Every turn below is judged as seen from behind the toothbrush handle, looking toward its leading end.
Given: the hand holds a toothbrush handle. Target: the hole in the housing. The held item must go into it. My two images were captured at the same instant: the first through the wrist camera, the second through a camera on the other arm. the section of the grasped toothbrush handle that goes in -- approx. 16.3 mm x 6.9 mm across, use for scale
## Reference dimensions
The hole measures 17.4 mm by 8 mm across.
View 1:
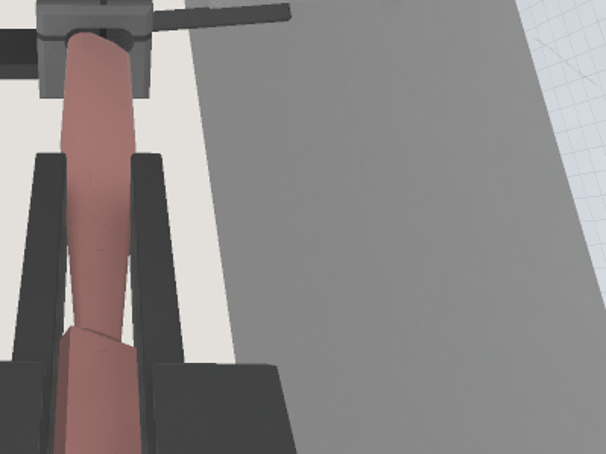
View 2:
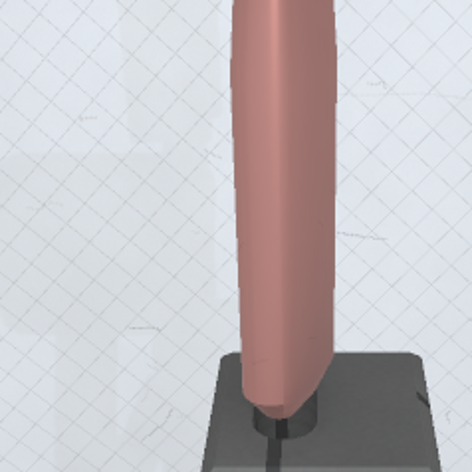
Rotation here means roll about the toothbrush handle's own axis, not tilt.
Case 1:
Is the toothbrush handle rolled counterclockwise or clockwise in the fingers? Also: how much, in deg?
Clockwise, 26 degrees
